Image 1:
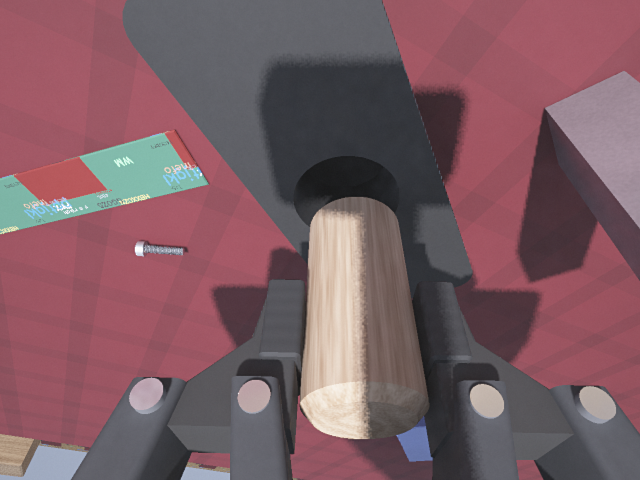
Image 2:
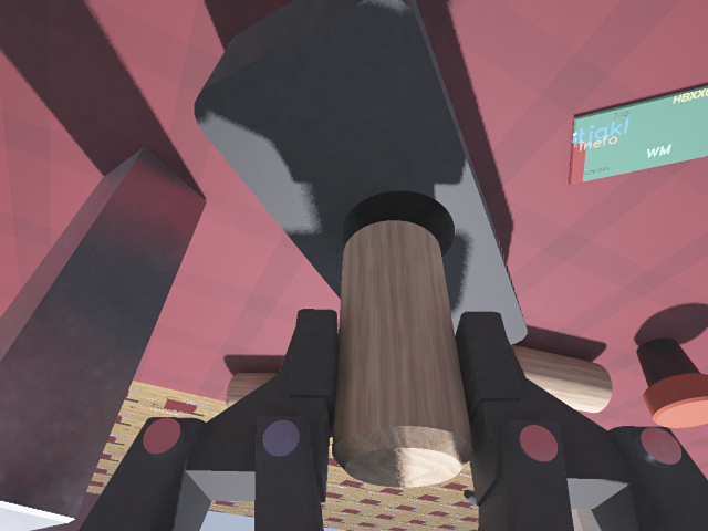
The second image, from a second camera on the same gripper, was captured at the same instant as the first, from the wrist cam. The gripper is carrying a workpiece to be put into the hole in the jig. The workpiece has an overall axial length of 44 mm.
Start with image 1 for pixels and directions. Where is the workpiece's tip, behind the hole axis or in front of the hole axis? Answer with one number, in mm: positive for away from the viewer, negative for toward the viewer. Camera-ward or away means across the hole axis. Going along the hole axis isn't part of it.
2
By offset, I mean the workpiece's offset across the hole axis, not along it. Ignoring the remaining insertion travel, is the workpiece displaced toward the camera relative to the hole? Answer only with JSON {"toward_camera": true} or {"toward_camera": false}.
{"toward_camera": false}
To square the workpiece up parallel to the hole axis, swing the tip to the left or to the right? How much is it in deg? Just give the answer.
0°
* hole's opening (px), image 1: (346, 200)
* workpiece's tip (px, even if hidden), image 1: (353, 224)
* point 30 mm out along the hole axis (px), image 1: (350, 303)
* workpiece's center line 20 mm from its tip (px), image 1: (357, 294)
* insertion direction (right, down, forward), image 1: [0.02, -0.72, 0.69]
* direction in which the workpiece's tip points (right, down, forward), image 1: [0.02, -0.72, 0.69]
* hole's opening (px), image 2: (397, 236)
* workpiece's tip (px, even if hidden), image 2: (391, 250)
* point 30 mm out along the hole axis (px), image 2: (404, 350)
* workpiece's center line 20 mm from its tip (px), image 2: (395, 328)
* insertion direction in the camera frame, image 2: [0.02, -0.73, 0.68]
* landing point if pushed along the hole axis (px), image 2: (390, 230)
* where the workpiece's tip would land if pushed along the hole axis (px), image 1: (352, 206)
